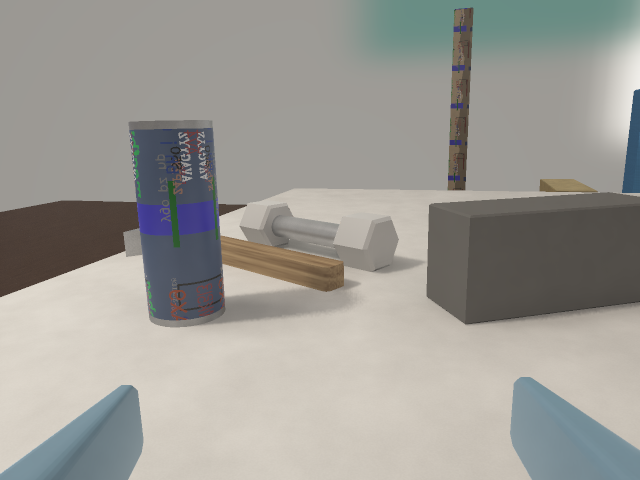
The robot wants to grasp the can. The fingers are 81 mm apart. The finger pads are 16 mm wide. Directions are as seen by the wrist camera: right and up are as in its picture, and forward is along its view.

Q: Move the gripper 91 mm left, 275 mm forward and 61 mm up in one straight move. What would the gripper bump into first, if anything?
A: The can

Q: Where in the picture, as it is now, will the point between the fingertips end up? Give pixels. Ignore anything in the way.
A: (204, 210)
